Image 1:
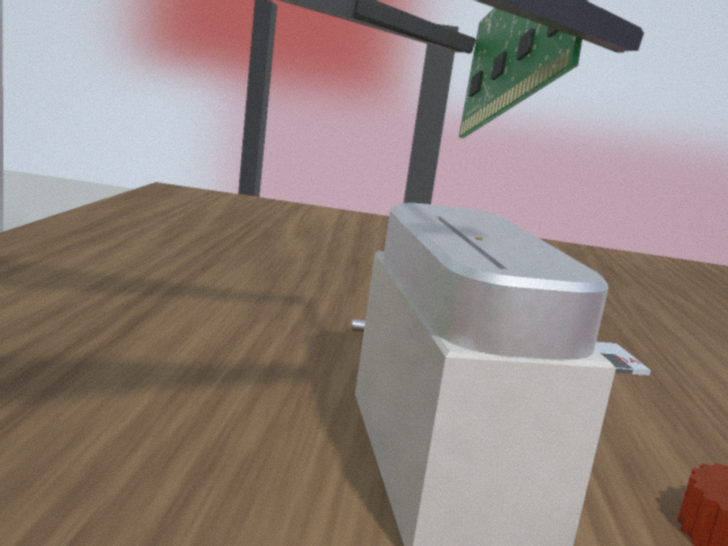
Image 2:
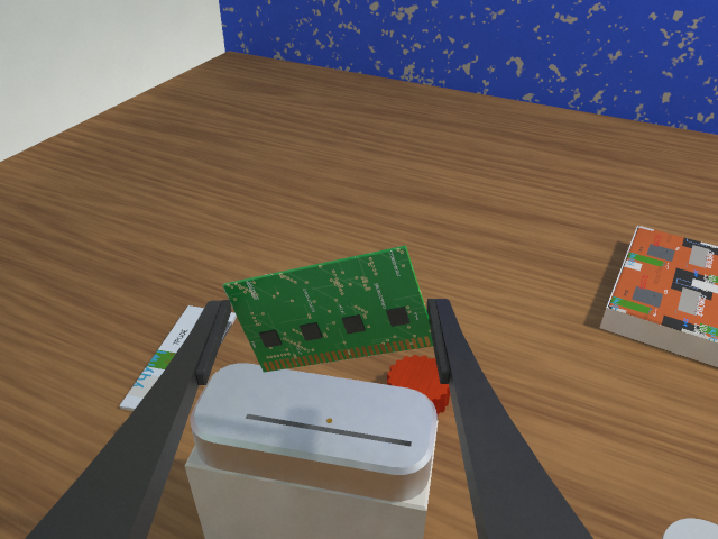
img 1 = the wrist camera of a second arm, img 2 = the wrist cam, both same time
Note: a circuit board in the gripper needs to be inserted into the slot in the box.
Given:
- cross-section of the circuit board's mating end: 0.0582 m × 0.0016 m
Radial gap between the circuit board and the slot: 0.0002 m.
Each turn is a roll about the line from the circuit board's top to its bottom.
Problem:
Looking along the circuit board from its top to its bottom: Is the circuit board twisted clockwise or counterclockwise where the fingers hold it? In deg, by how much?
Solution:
Clockwise, 11°
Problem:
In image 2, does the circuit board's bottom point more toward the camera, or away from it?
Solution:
Away
